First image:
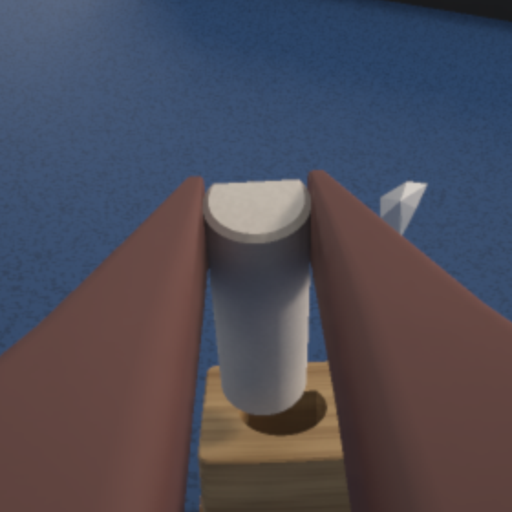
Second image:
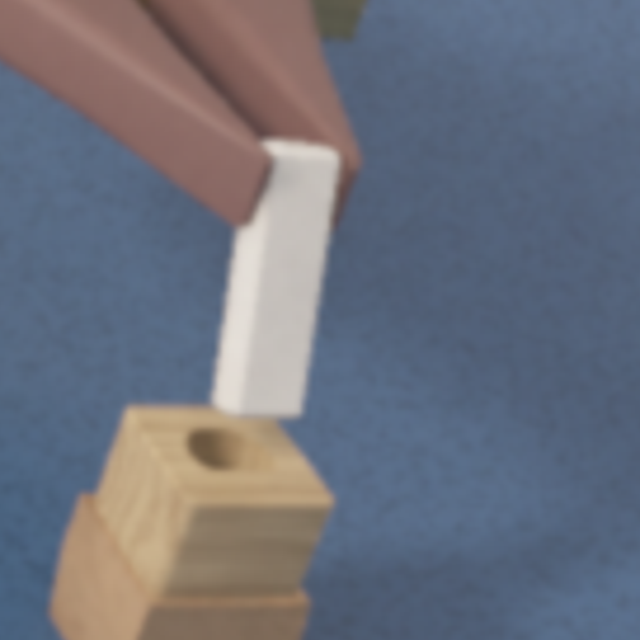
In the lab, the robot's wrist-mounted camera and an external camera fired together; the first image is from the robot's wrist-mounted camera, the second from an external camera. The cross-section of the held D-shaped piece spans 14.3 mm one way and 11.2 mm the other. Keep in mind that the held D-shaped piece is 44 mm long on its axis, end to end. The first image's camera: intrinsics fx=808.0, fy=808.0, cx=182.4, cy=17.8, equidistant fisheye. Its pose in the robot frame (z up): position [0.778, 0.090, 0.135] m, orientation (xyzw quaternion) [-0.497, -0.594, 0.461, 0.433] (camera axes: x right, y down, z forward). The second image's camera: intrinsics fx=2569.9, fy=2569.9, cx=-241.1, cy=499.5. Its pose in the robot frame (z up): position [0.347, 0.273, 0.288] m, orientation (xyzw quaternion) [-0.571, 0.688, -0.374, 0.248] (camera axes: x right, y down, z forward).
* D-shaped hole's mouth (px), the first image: [282, 407]
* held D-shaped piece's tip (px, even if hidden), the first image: [263, 382]
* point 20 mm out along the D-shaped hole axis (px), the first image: [280, 314]
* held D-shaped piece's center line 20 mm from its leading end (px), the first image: [261, 312]
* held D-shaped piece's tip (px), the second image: [255, 413]
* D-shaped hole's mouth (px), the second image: [230, 453]
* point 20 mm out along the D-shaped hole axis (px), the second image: [268, 353]
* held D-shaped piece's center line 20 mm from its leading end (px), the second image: [273, 295]
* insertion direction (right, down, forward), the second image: [-0.21, 0.80, 0.56]
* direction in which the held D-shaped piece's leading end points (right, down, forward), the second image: [-0.09, 0.96, 0.26]
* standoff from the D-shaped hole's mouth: 7 mm
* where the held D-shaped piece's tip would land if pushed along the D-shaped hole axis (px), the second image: [242, 448]
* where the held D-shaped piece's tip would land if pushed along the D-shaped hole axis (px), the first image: [264, 414]

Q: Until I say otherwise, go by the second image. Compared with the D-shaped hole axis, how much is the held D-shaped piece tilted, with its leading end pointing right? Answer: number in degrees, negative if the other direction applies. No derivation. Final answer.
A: 12

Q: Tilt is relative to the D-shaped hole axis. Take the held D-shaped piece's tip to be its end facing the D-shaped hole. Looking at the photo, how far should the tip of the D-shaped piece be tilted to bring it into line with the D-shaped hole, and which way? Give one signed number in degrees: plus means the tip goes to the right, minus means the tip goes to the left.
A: -12°

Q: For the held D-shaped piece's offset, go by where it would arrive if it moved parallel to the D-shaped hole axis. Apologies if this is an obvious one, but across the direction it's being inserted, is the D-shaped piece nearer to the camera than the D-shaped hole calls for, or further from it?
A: further

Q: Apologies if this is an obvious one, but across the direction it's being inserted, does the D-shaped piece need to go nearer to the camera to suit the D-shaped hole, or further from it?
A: nearer

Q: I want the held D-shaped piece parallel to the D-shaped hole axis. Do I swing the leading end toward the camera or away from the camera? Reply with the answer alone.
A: away

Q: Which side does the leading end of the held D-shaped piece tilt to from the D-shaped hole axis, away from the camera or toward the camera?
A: toward

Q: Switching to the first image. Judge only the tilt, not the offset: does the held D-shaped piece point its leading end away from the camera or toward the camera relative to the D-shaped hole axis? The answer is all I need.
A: away

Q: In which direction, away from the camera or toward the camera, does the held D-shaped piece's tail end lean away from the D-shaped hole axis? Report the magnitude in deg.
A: 20° toward
